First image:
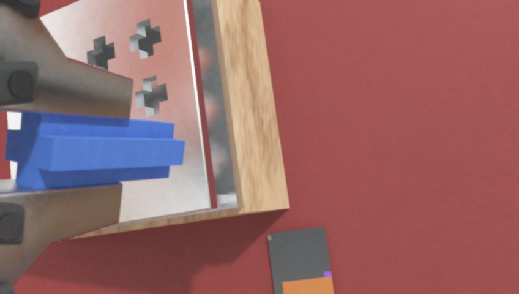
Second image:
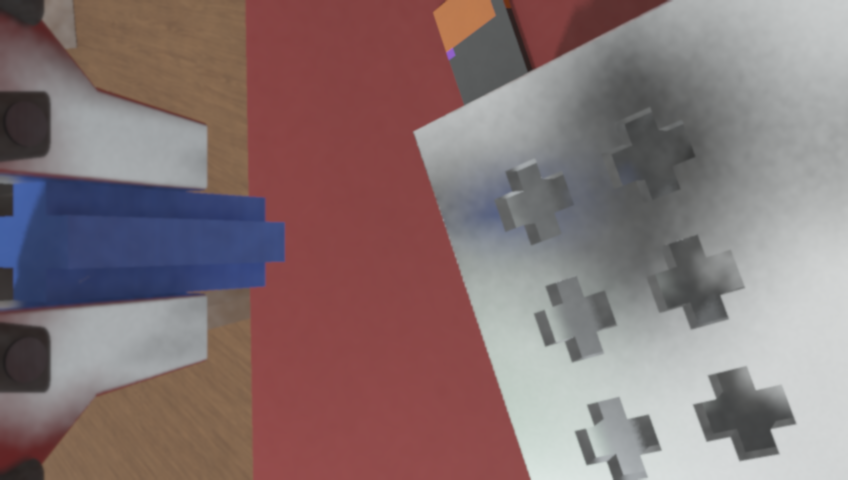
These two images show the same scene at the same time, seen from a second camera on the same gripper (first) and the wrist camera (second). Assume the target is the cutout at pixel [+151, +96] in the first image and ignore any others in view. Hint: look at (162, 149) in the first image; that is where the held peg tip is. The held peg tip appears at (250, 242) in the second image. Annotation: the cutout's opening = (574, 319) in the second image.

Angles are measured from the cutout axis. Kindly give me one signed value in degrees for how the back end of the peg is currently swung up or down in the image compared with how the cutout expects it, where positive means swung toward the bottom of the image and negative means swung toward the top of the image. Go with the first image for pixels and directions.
+5°
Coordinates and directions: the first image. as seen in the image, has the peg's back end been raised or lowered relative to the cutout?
it's been lowered.
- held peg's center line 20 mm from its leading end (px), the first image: (100, 149)
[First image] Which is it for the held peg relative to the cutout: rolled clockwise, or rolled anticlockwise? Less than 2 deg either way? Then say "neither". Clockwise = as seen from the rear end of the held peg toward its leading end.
clockwise
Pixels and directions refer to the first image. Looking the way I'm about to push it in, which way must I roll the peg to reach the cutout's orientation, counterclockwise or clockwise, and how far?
Counterclockwise, 19°.
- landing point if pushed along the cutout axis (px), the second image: (389, 225)
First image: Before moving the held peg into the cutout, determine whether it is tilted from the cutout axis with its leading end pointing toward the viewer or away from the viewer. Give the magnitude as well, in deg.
toward, 3 deg
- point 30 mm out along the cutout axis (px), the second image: (491, 354)
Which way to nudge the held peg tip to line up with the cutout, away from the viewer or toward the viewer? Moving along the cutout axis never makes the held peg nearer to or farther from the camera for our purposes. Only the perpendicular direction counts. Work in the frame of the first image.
away
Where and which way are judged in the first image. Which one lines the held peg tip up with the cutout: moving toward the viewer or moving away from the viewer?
away
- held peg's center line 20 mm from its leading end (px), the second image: (148, 242)
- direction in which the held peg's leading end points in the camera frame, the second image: [0.50, 0.00, 0.87]
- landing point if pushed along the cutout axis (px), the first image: (235, 157)
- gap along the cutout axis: 37.5 mm
